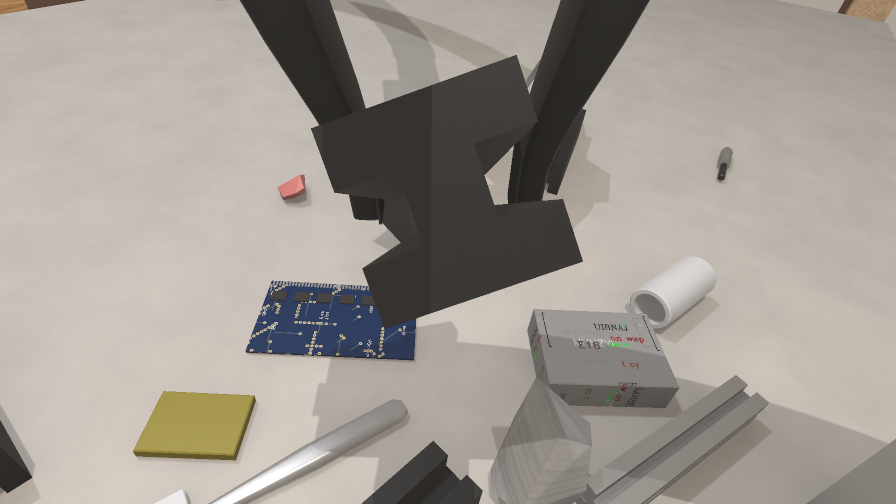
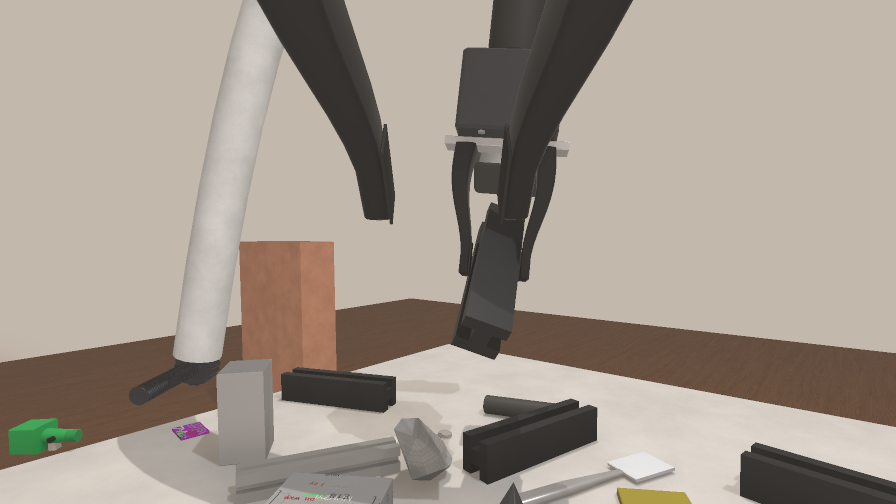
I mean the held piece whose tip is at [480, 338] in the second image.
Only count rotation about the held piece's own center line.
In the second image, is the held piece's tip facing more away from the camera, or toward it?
toward
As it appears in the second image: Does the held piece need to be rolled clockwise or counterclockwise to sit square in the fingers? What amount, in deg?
counterclockwise, 19 deg
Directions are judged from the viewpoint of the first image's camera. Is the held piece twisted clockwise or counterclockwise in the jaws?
counterclockwise
